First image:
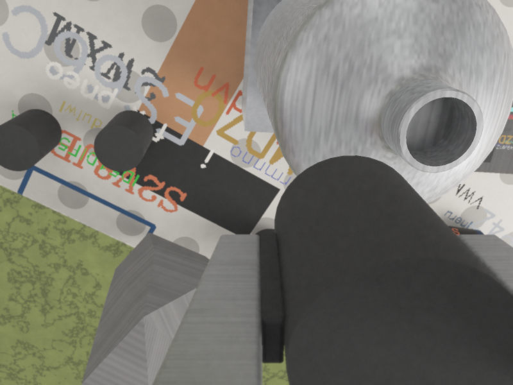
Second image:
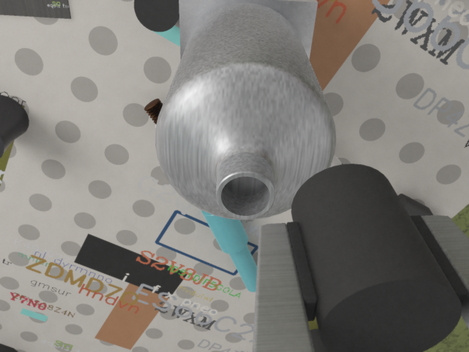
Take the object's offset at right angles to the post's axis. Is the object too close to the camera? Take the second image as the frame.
Yes.

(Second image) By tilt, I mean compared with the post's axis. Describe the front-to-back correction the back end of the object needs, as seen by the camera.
Leaning toward the camera

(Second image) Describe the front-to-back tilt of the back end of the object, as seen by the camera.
Leaning away from the camera

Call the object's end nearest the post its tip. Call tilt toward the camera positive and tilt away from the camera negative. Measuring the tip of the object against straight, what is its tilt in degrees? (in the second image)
+2°

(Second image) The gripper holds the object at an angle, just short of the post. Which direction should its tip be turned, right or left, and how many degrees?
Right, 3 degrees

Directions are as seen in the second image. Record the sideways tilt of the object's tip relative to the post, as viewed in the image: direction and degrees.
Left, 3°

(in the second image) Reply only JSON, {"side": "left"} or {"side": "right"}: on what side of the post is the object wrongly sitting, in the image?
{"side": "right"}

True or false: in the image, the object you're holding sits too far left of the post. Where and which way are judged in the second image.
False
